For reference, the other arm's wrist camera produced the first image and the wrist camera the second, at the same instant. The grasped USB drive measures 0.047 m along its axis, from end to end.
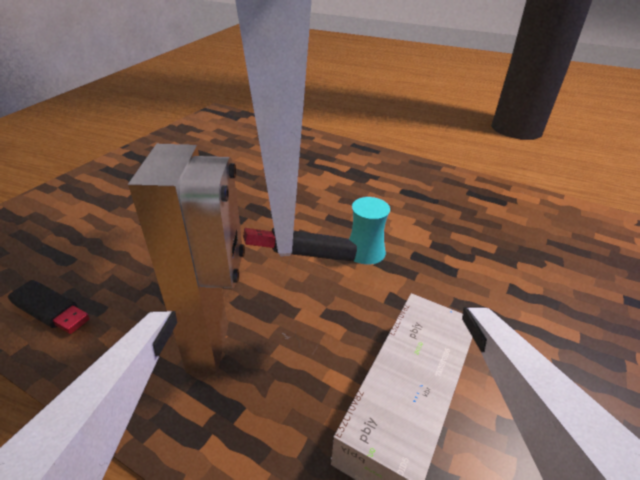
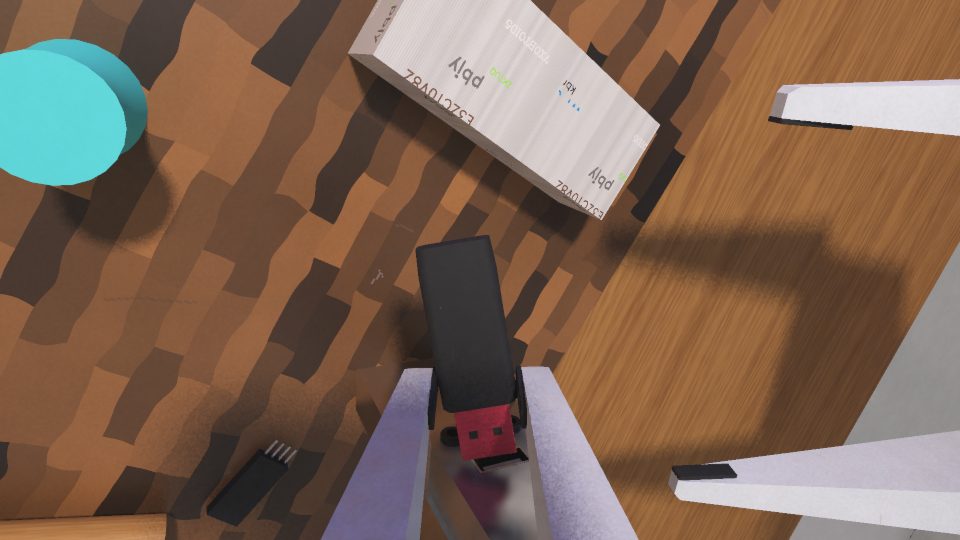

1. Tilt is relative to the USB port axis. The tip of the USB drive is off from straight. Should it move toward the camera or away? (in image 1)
away

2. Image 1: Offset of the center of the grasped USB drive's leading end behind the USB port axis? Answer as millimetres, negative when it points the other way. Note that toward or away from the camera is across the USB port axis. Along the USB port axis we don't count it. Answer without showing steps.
2

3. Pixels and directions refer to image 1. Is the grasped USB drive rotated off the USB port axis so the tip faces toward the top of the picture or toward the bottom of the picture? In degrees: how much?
6° up

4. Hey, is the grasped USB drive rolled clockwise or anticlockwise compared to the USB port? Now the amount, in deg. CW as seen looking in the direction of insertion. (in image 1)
25° clockwise

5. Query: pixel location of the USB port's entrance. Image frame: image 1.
(234, 243)

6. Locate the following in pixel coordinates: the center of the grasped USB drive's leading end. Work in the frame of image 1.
(244, 235)

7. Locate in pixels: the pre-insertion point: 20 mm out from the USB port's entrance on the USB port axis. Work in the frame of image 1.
(283, 244)

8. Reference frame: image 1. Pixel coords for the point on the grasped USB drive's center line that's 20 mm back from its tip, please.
(291, 241)

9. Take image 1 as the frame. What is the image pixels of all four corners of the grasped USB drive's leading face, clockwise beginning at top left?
(244, 227), (246, 234), (245, 244), (242, 237)

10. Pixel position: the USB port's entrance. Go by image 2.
(501, 459)

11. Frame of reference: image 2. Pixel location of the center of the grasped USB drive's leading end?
(489, 452)

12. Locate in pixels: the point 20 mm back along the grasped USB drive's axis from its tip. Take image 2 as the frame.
(474, 367)

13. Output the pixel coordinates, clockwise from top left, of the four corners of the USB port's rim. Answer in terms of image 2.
(472, 458), (519, 447), (529, 459), (481, 471)

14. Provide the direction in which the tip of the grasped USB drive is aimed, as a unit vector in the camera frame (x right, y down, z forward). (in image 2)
[0.16, 0.97, 0.17]

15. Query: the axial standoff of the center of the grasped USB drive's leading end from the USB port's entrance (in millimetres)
4

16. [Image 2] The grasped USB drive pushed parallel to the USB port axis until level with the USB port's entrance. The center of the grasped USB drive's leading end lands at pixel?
(488, 465)

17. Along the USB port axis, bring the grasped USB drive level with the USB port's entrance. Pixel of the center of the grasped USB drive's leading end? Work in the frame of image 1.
(236, 235)
